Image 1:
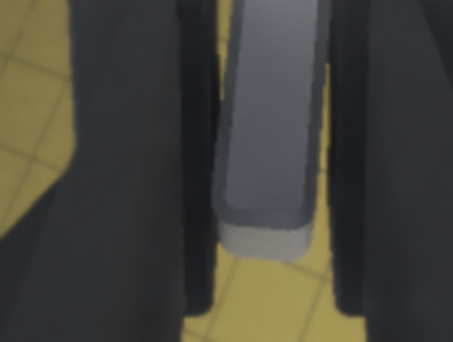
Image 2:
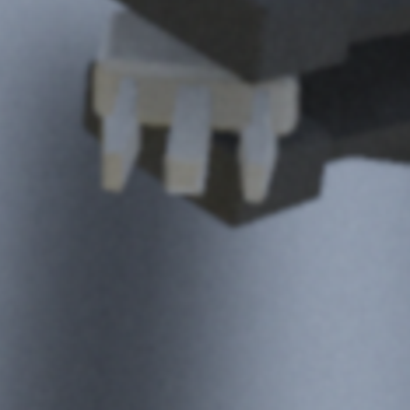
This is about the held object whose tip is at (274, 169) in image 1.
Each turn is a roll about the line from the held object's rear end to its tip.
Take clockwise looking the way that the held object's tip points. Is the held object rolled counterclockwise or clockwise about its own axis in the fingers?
clockwise
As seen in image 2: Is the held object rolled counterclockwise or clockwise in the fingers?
counterclockwise
